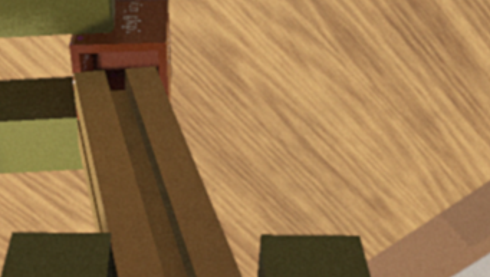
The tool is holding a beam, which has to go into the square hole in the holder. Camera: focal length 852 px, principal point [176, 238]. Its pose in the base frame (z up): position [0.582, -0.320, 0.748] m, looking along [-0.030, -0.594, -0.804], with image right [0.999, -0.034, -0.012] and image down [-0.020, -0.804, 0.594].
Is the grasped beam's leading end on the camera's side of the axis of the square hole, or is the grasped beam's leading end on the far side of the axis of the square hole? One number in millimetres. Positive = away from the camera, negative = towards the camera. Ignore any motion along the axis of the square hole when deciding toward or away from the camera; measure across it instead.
-2.5
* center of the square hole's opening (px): [121, 87]
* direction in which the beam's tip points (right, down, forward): [-0.19, -0.57, 0.80]
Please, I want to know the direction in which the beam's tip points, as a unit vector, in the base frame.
[-0.20, -0.01, -0.98]
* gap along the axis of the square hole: 12.5 mm
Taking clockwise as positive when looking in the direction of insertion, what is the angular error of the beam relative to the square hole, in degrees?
2°
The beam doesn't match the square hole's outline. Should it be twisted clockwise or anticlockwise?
anticlockwise
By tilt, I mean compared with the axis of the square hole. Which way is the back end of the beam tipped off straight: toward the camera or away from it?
The back end is tipped toward the camera.
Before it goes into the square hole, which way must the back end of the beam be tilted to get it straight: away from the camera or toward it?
The back end must be tilted 4° away from the camera.
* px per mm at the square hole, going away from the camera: 4.5
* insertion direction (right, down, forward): [0.01, -0.61, 0.79]
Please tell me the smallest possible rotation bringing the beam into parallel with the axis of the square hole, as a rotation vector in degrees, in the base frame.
[2, -11, 0]
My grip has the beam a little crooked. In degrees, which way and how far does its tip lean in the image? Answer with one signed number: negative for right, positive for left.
11°
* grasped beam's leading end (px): [116, 107]
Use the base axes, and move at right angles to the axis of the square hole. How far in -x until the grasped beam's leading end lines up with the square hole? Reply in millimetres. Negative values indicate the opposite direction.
0.0
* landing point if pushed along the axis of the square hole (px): [120, 76]
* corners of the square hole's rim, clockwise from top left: [78, 53], [157, 51], [161, 120], [86, 122]
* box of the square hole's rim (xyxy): [78, 51, 161, 122]
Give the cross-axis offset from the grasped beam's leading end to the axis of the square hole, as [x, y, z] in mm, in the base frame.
[0.0, -2.6, -0.1]
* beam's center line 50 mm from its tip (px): [163, 266]
